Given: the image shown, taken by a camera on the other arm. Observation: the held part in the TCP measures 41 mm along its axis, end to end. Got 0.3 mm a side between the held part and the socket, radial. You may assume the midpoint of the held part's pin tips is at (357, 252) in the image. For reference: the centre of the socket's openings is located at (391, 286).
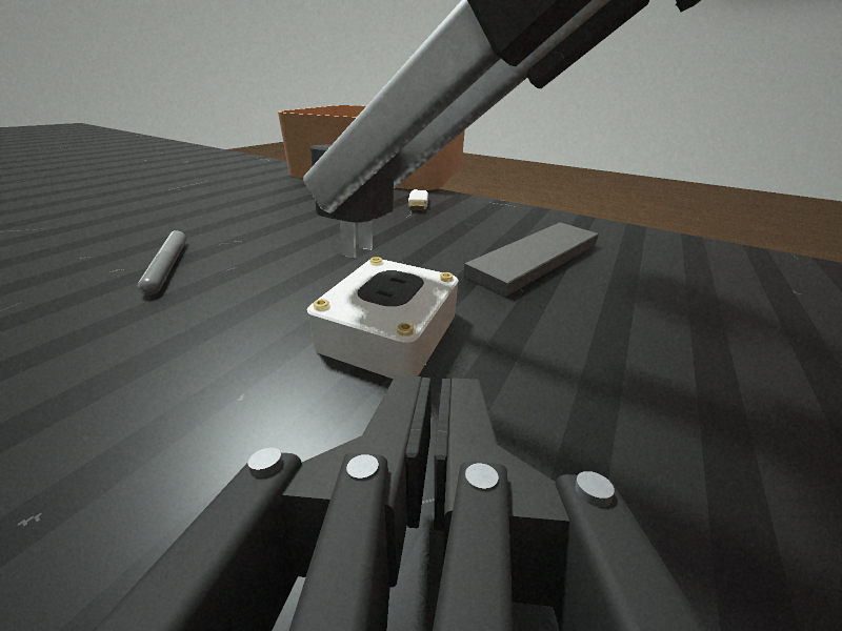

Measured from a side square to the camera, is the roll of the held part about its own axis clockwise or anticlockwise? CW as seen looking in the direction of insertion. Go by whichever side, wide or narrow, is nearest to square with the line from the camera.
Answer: Clockwise
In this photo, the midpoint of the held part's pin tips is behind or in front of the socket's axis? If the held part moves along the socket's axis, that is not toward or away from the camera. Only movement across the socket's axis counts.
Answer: Behind
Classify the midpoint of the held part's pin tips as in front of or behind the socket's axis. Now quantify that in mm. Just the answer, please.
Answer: Behind, 9.6 mm
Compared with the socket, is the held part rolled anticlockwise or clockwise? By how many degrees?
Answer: Clockwise, 2°
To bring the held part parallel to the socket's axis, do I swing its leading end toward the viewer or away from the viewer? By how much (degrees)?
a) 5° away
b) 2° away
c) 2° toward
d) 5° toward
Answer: a
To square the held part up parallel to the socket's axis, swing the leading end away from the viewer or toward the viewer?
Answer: Away
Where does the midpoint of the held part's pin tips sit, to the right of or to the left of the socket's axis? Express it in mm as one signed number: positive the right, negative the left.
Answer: -13.8
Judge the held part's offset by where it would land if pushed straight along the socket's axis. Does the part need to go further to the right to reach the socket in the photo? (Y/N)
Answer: Y
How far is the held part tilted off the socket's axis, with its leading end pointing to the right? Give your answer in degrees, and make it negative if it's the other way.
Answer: -3
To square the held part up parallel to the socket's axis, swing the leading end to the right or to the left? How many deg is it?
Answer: Right, 3°
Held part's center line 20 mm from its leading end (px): (356, 205)
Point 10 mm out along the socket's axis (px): (391, 266)
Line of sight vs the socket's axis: 60°
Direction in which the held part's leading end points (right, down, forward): [-0.06, 0.87, 0.50]
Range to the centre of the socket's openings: 14.8 cm
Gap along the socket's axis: 12.4 mm
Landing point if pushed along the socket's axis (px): (359, 277)
